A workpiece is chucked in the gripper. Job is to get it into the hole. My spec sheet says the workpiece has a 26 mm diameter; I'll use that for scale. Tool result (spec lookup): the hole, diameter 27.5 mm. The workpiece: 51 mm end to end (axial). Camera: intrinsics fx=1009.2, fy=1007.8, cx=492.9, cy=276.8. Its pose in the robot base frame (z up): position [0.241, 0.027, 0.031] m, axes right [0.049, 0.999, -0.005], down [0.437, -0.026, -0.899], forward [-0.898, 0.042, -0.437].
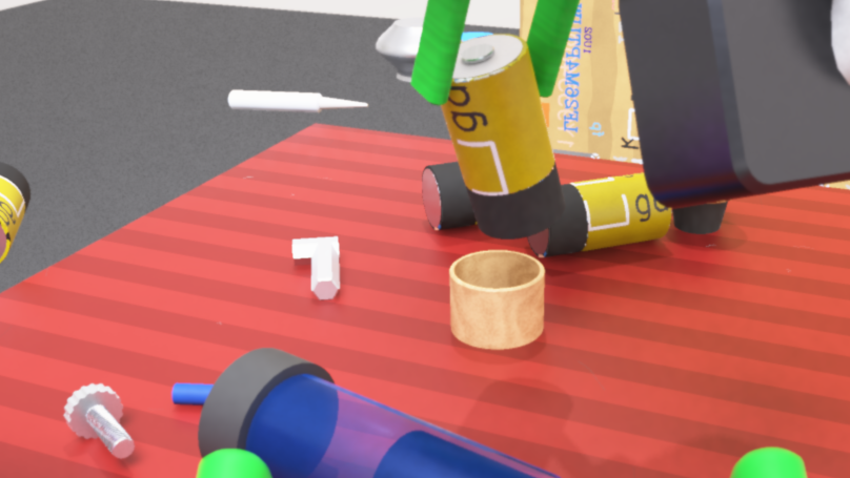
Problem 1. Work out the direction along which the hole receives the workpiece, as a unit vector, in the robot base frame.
[0.00, 0.00, -1.00]
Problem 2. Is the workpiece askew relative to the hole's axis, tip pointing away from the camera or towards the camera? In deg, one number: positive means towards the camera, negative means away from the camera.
-11
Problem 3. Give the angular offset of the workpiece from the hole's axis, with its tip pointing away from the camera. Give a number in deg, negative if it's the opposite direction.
11
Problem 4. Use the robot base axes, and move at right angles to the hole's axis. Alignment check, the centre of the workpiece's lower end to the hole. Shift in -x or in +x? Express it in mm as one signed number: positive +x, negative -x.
-21.3
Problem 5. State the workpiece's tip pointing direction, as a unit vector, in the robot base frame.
[-0.17, 0.24, -0.95]
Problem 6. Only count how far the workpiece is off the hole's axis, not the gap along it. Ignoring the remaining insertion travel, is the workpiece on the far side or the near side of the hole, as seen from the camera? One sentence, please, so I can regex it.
It is on the near side.
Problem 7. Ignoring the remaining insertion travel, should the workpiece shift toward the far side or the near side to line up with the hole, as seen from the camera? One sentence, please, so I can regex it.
It should shift toward the far side.
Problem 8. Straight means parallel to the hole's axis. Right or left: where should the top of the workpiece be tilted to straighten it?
right
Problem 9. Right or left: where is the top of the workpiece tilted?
left
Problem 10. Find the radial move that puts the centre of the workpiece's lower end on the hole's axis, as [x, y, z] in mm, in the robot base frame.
[-21.3, -6.0, 0.0]
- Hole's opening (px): (496, 269)
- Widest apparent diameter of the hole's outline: 86 px
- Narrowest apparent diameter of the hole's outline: 37 px
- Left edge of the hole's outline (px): (453, 269)
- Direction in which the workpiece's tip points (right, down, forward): [0.24, 0.78, 0.58]
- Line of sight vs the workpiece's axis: 58°
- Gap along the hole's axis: 27.8 mm
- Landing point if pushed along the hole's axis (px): (520, 299)
